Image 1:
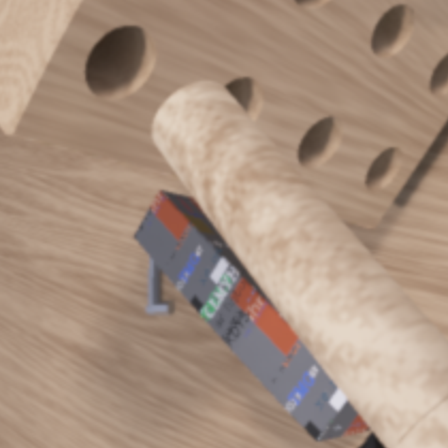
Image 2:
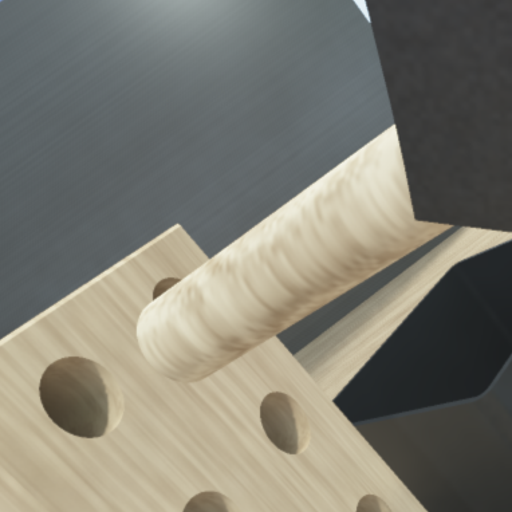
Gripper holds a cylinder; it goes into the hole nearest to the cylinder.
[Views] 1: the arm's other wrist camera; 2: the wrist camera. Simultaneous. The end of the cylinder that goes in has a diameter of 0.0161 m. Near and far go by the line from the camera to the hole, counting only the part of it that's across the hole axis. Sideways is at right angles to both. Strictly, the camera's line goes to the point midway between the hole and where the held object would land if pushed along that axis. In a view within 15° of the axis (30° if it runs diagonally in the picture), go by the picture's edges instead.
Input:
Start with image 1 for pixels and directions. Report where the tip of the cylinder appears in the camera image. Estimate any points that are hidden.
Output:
(187, 112)
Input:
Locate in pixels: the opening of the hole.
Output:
(121, 63)
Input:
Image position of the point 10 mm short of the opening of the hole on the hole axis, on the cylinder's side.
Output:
(144, 84)
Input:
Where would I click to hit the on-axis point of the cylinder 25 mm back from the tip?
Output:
(257, 200)
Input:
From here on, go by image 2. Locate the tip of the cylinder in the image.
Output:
(173, 343)
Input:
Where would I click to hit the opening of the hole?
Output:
(83, 396)
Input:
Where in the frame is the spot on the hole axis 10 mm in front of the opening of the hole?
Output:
(118, 372)
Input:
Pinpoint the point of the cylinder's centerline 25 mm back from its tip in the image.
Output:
(264, 283)
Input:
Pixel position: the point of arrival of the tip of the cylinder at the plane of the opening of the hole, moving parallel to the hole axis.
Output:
(92, 399)
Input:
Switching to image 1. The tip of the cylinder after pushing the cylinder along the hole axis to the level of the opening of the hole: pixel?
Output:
(129, 61)
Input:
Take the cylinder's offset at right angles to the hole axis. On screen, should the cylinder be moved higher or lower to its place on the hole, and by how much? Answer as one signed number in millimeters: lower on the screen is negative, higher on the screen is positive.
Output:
-1.3 mm
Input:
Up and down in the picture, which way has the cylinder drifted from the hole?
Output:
Up
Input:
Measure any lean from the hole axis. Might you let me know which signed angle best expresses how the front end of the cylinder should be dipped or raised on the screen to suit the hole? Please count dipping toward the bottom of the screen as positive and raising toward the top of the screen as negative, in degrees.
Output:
+8°
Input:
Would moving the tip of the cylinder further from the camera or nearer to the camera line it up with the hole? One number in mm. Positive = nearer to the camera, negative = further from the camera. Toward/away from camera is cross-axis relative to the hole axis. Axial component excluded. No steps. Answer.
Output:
1.3
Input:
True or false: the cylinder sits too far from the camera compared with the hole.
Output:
True
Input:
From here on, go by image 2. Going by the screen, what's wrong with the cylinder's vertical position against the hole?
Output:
It's low
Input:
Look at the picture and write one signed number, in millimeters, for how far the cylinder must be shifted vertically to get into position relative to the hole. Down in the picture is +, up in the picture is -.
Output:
-1.5 mm
